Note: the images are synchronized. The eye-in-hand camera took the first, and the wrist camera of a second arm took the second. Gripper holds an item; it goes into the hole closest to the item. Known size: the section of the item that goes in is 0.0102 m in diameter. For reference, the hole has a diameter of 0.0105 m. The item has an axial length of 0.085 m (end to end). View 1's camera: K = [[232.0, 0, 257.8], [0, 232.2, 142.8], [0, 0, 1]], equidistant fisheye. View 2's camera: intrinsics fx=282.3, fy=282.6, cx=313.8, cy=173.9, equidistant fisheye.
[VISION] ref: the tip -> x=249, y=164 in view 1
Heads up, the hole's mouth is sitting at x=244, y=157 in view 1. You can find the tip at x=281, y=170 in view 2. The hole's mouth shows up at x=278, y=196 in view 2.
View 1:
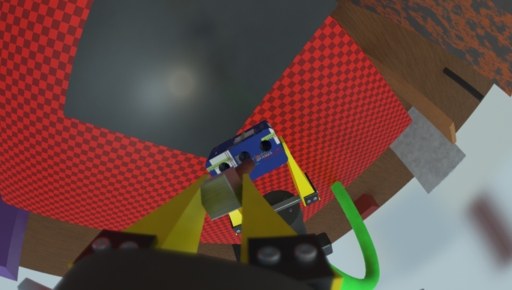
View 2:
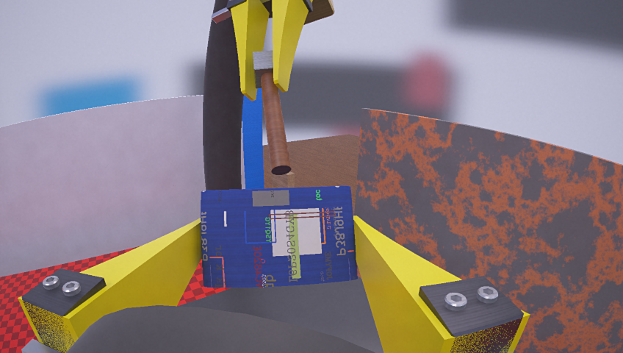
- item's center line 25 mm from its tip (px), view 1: x=242, y=171
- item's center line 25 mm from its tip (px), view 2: x=275, y=130
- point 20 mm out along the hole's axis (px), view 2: x=276, y=158
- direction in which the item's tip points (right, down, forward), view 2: [0.18, 0.88, -0.43]
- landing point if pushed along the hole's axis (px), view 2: x=282, y=195
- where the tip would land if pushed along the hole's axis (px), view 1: x=248, y=159
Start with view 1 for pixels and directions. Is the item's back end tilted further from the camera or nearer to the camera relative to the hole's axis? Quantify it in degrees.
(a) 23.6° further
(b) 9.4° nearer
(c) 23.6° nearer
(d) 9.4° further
b
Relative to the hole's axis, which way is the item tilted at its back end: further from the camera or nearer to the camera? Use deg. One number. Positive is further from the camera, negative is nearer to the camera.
-9.4
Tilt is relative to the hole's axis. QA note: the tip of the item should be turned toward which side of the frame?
Left
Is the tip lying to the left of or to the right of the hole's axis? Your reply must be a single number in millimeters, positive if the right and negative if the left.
3
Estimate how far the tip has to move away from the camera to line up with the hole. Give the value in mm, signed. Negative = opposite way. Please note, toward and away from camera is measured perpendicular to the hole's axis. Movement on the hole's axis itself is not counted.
-2
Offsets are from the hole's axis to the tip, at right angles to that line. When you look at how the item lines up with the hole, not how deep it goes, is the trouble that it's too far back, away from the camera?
Yes
